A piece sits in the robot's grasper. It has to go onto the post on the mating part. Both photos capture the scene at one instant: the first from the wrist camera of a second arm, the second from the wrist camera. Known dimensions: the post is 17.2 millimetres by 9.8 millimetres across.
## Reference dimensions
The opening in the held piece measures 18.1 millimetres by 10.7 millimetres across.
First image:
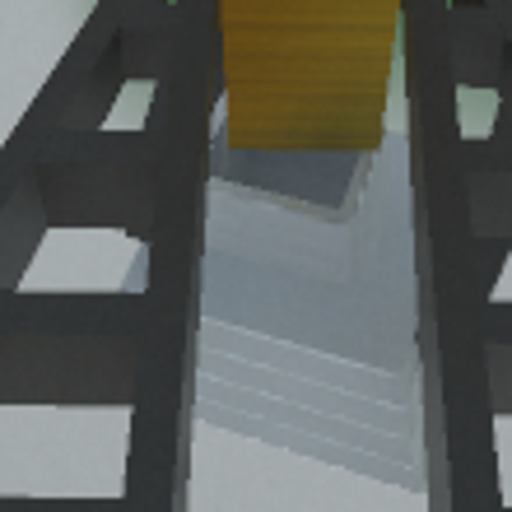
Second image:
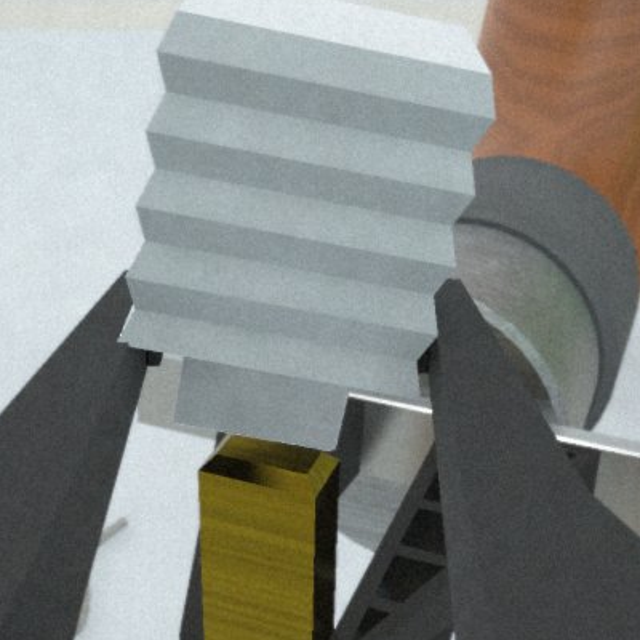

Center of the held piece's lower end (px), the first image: (283, 153)
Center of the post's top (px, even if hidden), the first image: (304, 121)
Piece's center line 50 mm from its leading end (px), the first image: (330, 348)
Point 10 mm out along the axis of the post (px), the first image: (303, 160)
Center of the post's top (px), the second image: (269, 452)
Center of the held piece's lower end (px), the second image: (257, 412)
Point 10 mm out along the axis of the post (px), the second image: (269, 390)
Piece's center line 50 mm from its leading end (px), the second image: (330, 49)
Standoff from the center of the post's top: 0.0050 m
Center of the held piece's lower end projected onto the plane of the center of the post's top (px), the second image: (257, 442)
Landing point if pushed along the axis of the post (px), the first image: (283, 133)
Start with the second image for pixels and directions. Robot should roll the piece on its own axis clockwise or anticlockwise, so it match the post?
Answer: clockwise
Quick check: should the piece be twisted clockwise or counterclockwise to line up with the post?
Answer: clockwise
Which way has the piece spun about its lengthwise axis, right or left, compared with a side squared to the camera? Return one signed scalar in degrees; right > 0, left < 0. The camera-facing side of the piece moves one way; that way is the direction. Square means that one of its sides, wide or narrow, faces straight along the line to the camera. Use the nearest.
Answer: +1.7
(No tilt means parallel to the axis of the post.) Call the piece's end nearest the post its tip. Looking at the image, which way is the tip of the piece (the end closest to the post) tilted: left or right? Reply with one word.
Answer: left
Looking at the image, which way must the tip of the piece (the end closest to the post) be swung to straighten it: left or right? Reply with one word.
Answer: right
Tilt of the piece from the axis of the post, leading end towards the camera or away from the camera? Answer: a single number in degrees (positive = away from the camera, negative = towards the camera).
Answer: -2.8
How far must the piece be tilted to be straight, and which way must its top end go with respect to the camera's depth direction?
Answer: 2.8 degrees, top end toward the camera
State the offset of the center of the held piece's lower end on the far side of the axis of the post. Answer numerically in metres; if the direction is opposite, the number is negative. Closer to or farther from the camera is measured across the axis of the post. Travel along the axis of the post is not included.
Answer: +0.0025
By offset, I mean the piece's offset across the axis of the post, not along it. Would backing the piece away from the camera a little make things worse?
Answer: Yes
